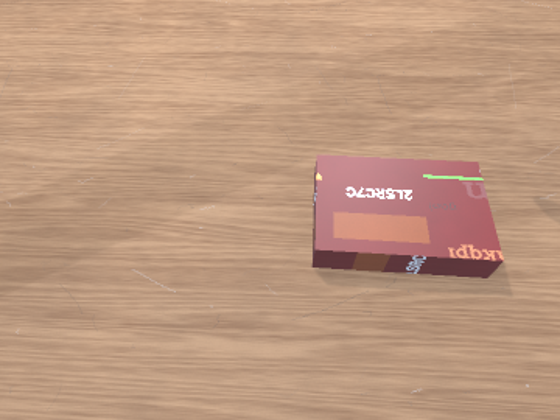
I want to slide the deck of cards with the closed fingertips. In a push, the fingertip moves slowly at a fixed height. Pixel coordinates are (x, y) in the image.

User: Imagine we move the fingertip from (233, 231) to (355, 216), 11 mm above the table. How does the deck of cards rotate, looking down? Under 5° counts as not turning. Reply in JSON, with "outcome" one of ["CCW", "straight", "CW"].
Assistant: {"outcome": "straight"}

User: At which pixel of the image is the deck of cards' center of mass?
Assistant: (397, 213)
